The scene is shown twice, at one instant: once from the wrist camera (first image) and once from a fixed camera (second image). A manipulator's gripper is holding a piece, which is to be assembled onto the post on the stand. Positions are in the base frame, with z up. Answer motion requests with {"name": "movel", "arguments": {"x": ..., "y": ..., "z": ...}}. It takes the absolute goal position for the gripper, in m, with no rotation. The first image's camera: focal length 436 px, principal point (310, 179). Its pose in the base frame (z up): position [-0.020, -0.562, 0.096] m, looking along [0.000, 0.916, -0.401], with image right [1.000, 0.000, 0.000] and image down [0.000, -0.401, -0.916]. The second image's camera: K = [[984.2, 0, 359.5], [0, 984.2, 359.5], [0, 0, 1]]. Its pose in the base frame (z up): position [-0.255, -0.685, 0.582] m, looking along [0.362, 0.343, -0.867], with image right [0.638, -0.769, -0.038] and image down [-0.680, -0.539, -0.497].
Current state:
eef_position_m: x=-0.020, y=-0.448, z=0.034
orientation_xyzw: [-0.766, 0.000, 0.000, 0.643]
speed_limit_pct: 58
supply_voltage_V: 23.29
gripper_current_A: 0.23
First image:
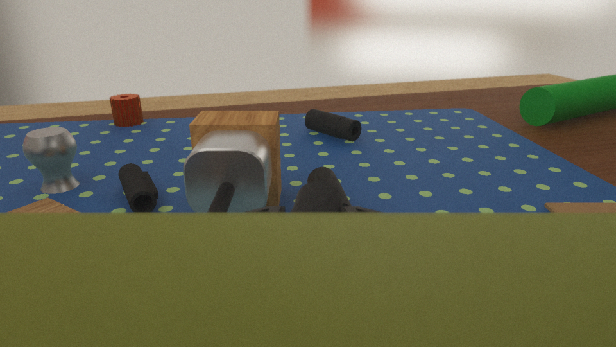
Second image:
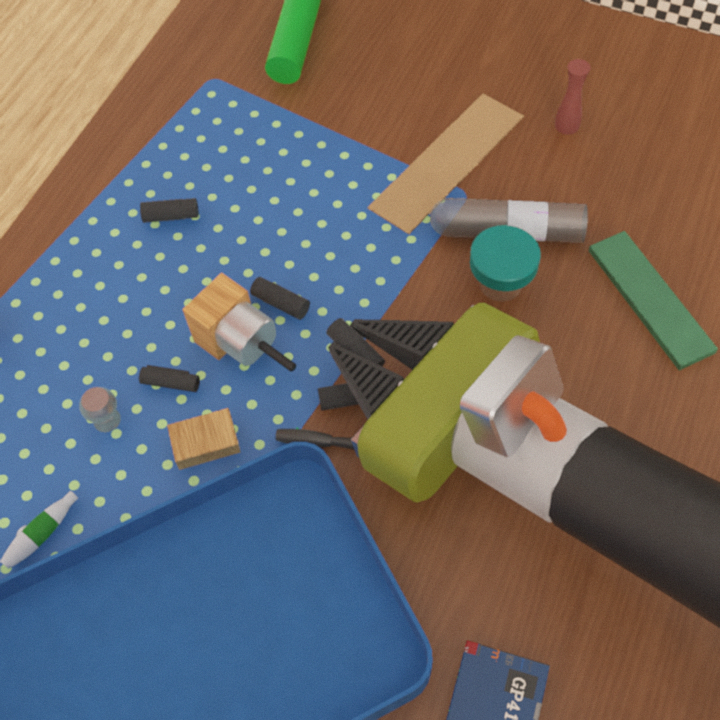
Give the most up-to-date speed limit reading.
58%
